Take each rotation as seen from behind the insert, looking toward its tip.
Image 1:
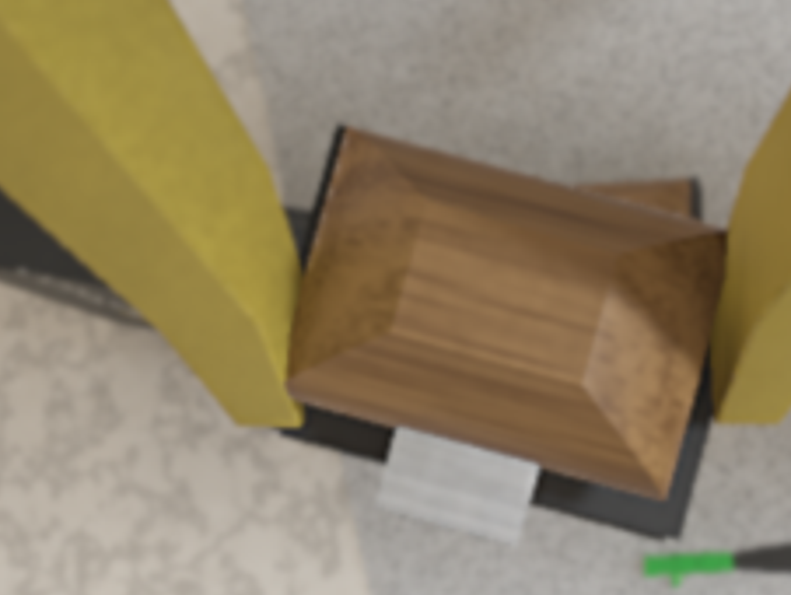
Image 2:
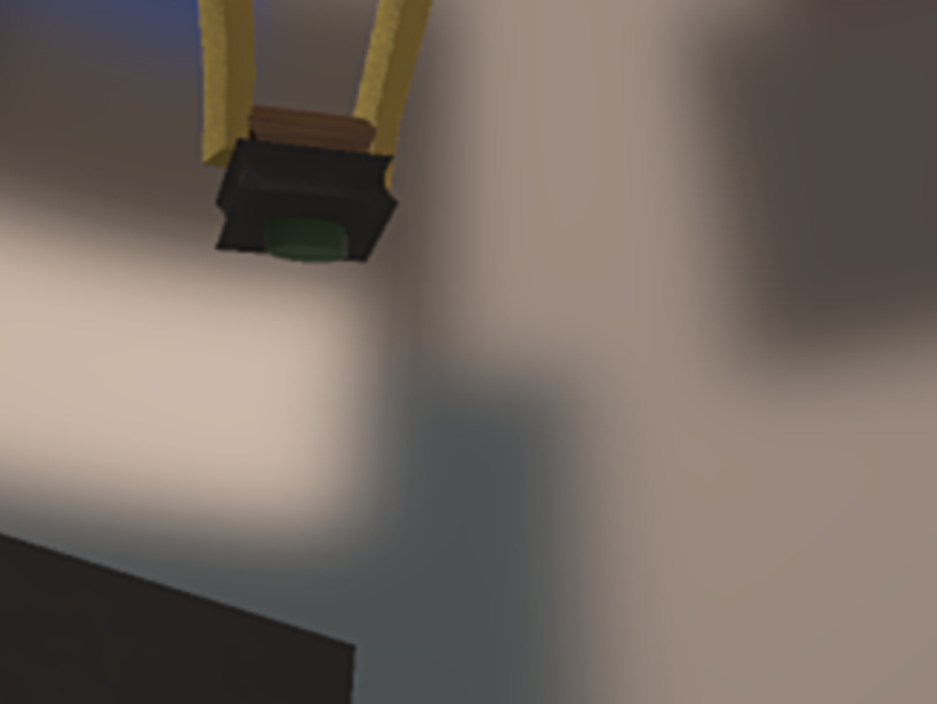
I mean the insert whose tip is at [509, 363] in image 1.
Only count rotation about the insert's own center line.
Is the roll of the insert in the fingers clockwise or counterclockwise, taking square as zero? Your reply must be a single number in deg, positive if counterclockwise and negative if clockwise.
-16
